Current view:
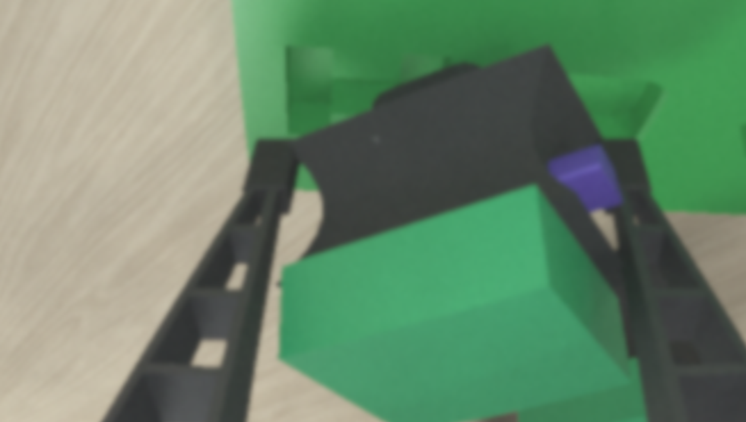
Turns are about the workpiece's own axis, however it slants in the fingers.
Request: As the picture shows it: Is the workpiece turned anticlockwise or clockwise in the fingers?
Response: anticlockwise

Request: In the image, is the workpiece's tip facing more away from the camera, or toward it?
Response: away

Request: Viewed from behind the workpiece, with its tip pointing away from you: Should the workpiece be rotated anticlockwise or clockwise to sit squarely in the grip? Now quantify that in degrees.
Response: 26.2 degrees clockwise
